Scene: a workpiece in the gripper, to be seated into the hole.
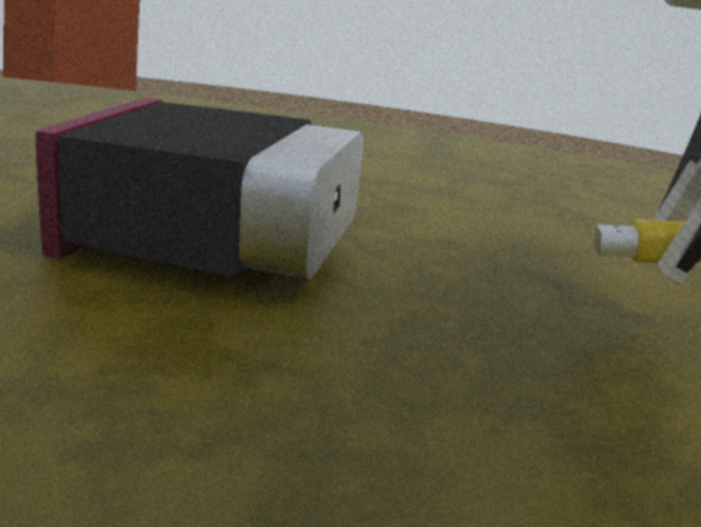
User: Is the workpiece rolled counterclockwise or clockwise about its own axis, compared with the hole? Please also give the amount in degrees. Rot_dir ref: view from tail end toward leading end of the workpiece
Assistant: 3 deg counterclockwise
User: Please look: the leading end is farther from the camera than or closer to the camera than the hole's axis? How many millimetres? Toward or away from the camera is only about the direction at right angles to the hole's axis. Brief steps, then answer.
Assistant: Leading end at [597, 239], hole at [337, 198]
Gap along the axis ≈ 80.9 mm
Pushed straight in, it lands at [335, 199]
Its miss has a component of 1.7 px closer to the camera
Scale that way ≈ 0.67 px/mm
Offset = 1.7 / 0.67 = 2.5 mm
So: 2.5 mm closer
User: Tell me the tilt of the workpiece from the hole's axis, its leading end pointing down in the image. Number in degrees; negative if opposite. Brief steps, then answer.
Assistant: Leading end at [597, 239]
20 mm back along its center line: [659, 241]
If it were straight, that would be at [659, 248]
The difference has a component of 6.8 px up in the image
At about 3.28 px/mm, that's 6.8 / 3.28 = 2.1 mm
Its tail end leans asin(2.1 / 20) = 6° that way, so its leading end points down in the image
So: 6
